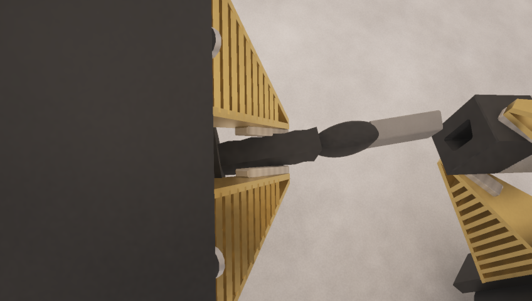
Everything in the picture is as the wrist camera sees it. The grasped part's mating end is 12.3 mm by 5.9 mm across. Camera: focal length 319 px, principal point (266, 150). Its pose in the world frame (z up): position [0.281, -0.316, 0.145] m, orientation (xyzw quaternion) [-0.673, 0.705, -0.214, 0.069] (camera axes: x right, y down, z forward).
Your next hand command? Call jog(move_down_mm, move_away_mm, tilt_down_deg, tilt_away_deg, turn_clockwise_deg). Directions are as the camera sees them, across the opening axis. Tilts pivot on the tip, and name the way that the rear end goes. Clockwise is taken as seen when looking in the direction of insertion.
jog(3.8, -1.4, -9, -5, -11)
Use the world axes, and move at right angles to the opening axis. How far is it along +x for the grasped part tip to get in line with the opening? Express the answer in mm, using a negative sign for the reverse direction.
-4.0
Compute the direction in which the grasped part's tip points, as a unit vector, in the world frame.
[0.10, -0.98, 0.17]
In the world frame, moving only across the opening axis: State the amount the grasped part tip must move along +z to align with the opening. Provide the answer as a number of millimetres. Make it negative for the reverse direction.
-0.4
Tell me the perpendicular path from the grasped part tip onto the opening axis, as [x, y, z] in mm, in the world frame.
[-4.0, 0.0, -0.4]
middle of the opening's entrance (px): (459, 137)
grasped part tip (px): (432, 125)
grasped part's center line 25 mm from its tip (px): (358, 137)
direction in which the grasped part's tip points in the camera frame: [0.98, -0.16, 0.09]
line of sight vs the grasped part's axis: 57°
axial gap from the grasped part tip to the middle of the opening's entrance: 8.6 mm
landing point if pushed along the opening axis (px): (456, 125)
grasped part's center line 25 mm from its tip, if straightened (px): (360, 125)
